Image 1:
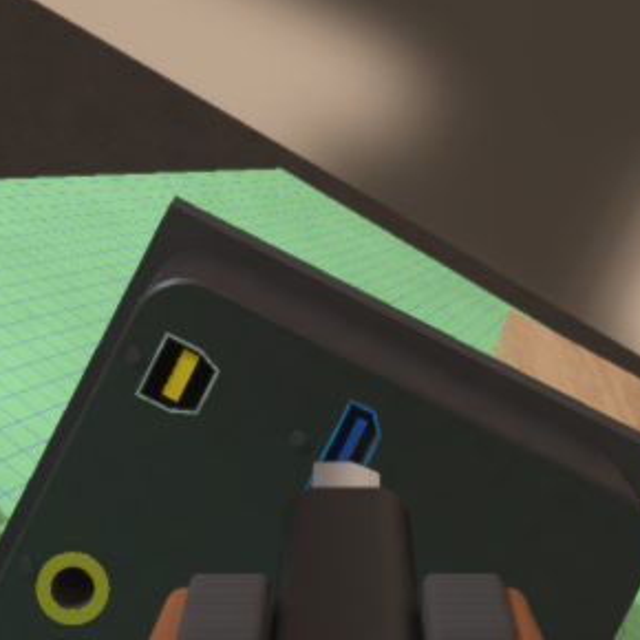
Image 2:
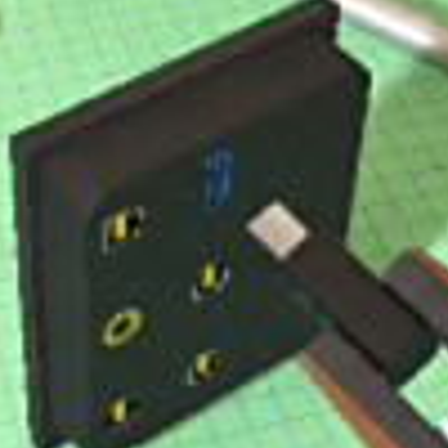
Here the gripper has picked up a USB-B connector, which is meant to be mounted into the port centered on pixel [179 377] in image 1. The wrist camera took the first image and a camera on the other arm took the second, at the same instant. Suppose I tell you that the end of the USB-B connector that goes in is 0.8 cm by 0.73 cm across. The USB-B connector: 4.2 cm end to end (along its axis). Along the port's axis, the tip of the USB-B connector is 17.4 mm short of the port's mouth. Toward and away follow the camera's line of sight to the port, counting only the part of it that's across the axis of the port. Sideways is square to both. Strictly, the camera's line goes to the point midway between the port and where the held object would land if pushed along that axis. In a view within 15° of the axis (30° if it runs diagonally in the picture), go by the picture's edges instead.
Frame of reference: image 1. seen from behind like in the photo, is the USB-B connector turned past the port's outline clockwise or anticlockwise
anticlockwise

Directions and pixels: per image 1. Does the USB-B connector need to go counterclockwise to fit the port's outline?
No

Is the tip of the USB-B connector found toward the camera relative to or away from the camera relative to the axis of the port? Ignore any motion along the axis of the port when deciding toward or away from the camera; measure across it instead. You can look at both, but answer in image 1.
away

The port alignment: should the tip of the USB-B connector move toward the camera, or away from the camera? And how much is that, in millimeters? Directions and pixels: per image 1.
2.6 mm toward

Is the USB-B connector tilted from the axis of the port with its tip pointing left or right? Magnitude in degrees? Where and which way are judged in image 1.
0.0°
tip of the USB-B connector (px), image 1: [346, 497]
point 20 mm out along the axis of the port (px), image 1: [151, 446]
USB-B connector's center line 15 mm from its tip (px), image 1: [346, 571]
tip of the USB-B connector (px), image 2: [267, 221]
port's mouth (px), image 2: [122, 228]
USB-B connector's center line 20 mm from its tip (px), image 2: [333, 284]
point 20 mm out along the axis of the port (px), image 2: [183, 291]
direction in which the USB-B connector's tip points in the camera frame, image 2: [-0.61, -0.59, 0.53]
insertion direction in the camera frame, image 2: [-0.61, -0.59, 0.53]
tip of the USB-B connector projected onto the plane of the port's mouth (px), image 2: [213, 170]
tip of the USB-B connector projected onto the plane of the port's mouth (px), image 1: [346, 431]
